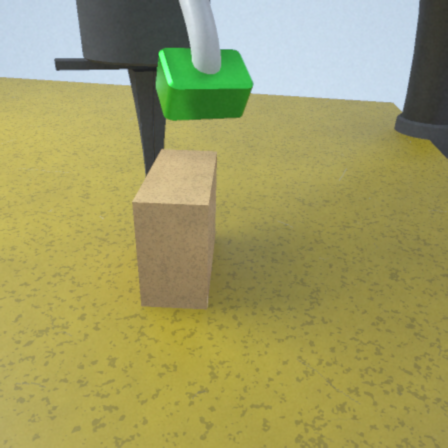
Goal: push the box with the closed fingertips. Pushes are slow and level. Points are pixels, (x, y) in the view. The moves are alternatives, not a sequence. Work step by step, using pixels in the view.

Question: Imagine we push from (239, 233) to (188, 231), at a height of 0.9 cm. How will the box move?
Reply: Center of mass: (182, 222)
Looking along the push, its line passes 3.0 cm right of the center of mass.
Pushing on the right turns it counterclockwise.
Answer: It slides, and turns counterclockwise by about 30° (seen from above).

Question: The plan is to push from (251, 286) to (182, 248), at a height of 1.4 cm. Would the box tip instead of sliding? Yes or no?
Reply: Center of mass: (182, 222)
The push is 1.4 cm up, and the edge of the base is 2.2 cm past the center of mass.
Tipping takes table friction over about 1.6, and most tables have less.
Answer: No
